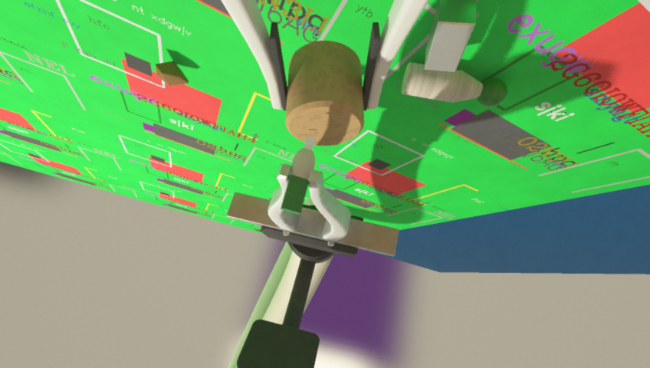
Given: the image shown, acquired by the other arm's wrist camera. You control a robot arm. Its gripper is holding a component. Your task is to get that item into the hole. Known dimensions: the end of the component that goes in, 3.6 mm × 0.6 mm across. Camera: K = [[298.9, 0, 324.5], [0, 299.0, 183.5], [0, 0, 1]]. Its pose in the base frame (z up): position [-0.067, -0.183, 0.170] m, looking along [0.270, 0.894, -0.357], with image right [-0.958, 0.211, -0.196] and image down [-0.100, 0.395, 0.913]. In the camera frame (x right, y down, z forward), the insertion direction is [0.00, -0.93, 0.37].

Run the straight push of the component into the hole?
No. Tilt the component's back end 13° right and 4° toward the camera, pivoting on its tip. Twist it 16° counterclockwise, as seen from its back end. Shift the component 1 mm right and 9 mm away from the camera. Then guide it straight in.

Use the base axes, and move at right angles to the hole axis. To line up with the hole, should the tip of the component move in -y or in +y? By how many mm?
8 mm +y

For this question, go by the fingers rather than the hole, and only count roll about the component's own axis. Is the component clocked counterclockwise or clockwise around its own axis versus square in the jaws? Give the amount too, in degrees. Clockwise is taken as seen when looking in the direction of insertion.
Unclear from this view: probably between 48° clockwise and 8° counterclockwise. A closer look or another angle would help.

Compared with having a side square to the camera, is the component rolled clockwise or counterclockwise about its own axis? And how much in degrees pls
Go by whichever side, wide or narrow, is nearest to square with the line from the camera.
Can't tell exactly from this view: somewhere between 38° clockwise and 18° counterclockwise. I'd look again from closer, or from another side.

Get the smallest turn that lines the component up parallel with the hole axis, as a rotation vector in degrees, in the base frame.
[0, -14, 1]

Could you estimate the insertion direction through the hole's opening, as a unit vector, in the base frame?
[0.19, -0.04, -0.98]

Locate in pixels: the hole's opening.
[312, 129]

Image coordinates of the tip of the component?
[311, 137]

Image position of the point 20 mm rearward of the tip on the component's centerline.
[299, 179]

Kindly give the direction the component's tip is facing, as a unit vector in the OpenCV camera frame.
[0.23, -0.92, 0.31]

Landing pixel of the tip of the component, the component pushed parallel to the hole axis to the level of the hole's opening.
[311, 119]

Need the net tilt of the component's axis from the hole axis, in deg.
14
